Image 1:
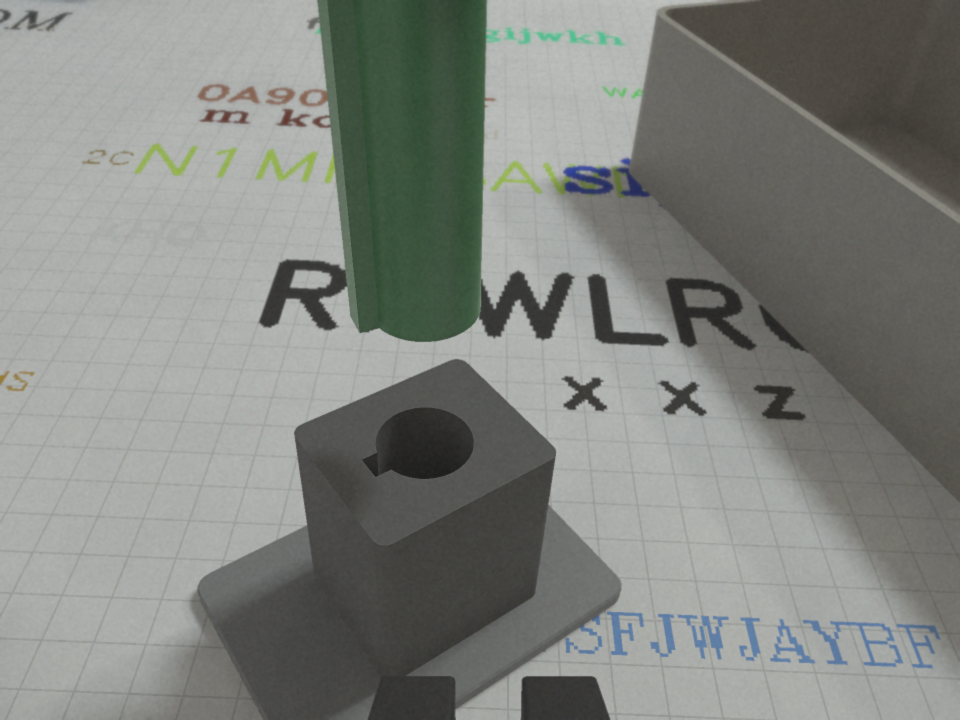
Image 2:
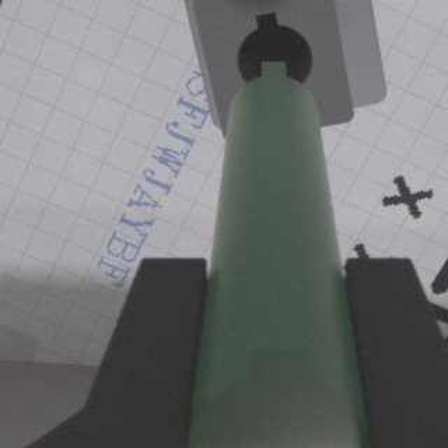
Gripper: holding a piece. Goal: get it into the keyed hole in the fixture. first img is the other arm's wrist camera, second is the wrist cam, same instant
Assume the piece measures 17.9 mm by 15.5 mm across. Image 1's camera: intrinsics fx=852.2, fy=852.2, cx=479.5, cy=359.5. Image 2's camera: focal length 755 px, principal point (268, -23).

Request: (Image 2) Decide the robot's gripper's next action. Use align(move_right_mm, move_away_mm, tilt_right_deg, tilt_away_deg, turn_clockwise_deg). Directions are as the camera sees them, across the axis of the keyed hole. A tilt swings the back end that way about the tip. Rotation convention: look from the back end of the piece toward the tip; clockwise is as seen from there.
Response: align(0.1, 0.0, -1, 1, -11)
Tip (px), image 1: (425, 306)
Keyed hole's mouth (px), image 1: (424, 441)
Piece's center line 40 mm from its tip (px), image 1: (415, 12)
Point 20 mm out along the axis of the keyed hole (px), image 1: (425, 345)
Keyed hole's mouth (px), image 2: (274, 60)
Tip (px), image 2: (273, 117)
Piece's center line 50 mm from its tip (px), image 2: (276, 306)
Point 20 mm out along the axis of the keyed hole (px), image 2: (274, 100)
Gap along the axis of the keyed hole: 27.2 mm
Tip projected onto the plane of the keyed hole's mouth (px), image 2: (274, 60)
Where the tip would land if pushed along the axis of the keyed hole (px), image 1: (424, 442)
